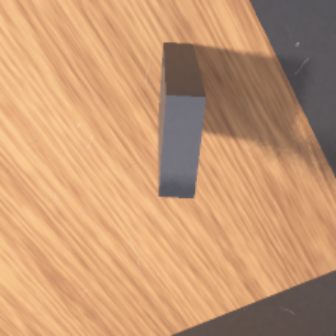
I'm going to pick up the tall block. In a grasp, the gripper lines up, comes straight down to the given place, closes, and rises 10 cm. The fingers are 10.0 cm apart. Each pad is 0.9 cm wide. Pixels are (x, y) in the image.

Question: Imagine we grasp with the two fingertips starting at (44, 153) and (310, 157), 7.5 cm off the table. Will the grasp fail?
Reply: Yes.
